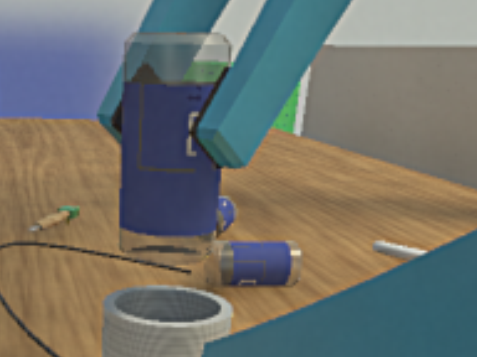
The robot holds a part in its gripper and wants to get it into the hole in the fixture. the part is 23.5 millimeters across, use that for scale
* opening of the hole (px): [167, 304]
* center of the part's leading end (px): [165, 255]
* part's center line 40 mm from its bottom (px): [175, 76]
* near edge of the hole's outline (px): [166, 322]
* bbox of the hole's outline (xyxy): [114, 288, 221, 322]
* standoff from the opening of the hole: 11 mm
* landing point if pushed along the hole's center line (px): [162, 299]
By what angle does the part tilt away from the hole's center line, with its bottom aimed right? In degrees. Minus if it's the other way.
0.7
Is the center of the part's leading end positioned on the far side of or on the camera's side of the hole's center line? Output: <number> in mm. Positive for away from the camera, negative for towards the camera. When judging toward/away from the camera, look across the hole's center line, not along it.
4
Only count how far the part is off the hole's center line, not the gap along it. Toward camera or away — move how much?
4 mm toward the camera.
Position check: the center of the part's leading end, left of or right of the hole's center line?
left
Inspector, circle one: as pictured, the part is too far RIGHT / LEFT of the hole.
Left
